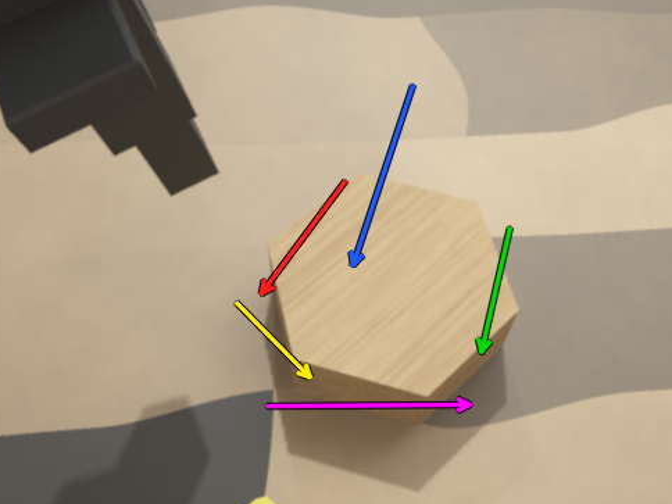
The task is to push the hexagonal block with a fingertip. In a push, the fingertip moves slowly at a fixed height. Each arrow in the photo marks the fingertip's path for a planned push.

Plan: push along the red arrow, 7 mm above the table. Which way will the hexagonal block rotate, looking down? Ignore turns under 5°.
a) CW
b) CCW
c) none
b

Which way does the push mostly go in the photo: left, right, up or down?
down

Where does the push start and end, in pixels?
From (344, 181) to (261, 293)
